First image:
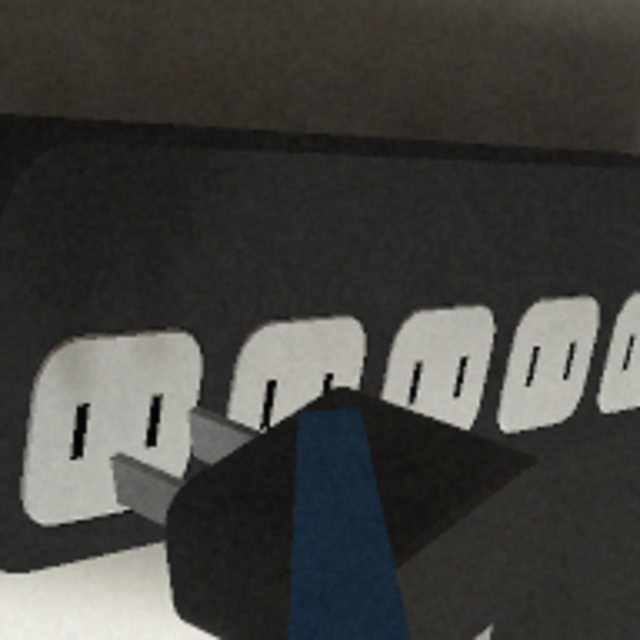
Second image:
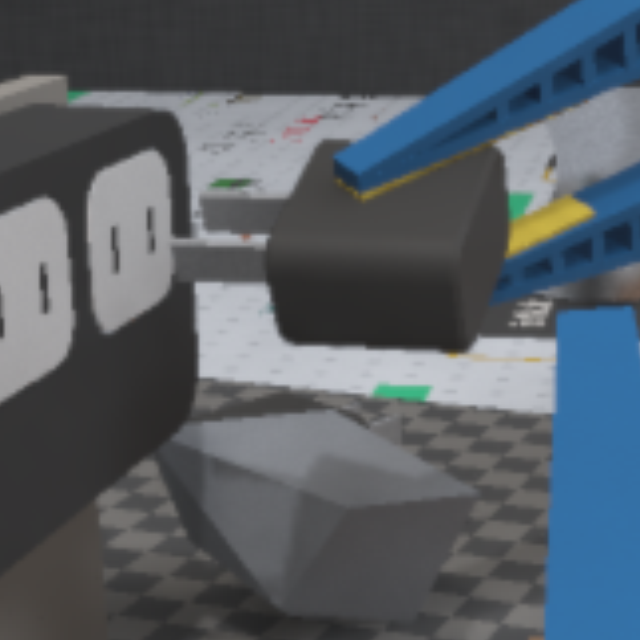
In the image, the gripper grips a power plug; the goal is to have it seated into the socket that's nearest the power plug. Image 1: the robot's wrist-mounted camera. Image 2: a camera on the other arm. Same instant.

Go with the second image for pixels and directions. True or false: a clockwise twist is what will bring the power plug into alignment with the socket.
True
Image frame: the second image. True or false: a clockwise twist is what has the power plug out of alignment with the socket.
False
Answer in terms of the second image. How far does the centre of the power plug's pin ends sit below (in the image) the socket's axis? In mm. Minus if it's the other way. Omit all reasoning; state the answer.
-1.1
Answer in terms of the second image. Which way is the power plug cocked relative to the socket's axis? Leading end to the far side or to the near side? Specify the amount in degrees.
1° to the near side
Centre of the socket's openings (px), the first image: (117, 426)
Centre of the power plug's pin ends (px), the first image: (155, 453)
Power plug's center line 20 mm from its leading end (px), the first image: (283, 508)
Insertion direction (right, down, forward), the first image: [-0.75, -0.33, 0.57]
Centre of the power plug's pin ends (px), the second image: (187, 235)
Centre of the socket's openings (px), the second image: (133, 239)
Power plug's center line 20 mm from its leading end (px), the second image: (320, 240)
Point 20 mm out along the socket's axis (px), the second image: (264, 247)
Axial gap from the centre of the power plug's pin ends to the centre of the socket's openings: 7.8 mm
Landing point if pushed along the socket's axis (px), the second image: (137, 232)
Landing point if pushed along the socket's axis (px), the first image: (108, 433)
